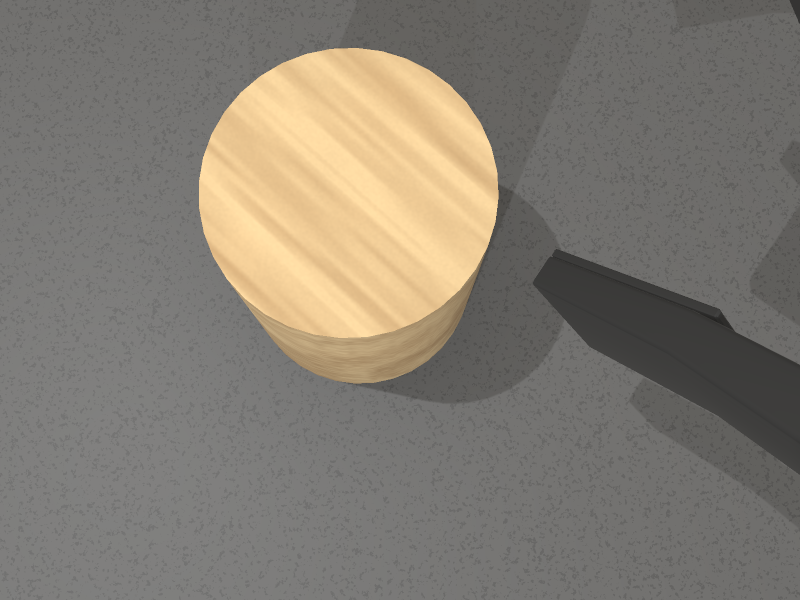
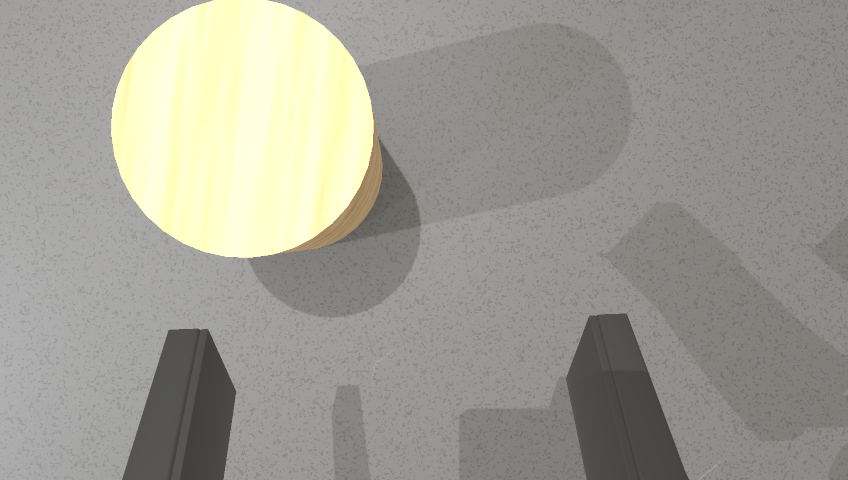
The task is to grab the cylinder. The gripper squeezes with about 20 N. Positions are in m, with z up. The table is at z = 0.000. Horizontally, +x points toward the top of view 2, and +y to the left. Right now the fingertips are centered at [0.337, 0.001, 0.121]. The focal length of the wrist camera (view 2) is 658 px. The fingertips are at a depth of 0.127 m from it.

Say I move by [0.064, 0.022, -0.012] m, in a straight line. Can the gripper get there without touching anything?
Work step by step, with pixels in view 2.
Path of the gripper's tip: [401, 354] to [297, 37]
Height above the table: 0.121 m to 0.109 m
Nothing is in the way.
Answer: Yes

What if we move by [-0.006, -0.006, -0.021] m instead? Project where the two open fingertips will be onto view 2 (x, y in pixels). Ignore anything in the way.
[274, 370] and [575, 359]

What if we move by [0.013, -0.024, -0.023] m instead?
[358, 285] and [652, 275]
